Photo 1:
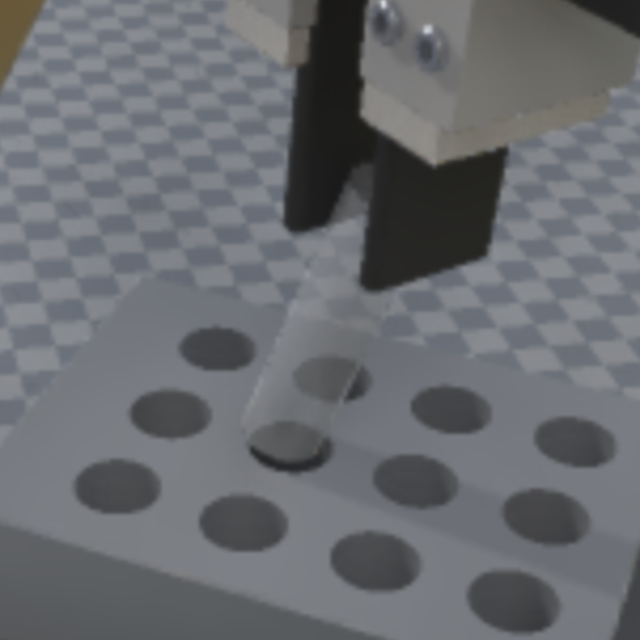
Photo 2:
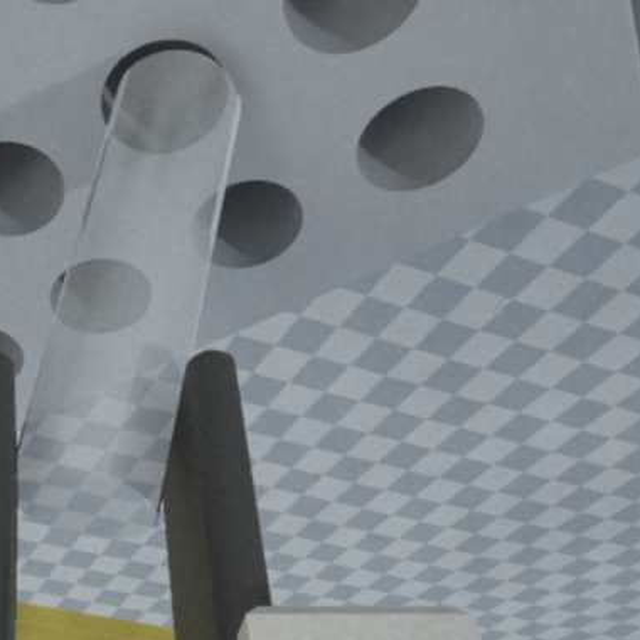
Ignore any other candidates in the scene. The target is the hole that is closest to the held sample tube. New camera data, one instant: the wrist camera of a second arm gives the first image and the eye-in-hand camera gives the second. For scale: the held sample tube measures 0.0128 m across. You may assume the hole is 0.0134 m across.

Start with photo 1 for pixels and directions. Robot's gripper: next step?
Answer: Tilt the held sample tube's back end 15 deg left and 5 deg away from the camera, pivoting on its tip. Shift the held sample tube 1.9 mm right. Then slide it straight in.
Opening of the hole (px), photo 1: (290, 446)
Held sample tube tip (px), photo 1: (279, 435)
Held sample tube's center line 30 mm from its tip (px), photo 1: (347, 290)
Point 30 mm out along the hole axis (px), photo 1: (306, 281)
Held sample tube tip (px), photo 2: (179, 98)
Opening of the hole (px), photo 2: (164, 99)
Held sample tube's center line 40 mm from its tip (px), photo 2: (100, 426)
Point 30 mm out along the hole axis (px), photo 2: (189, 302)
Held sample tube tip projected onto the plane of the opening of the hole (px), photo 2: (178, 88)
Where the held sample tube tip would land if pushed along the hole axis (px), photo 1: (278, 444)
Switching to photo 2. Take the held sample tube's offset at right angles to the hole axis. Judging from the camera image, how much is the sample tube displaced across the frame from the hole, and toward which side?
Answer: 1.6 mm toward the right
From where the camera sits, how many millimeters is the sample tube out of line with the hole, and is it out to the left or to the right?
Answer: 1.6 mm, to the right
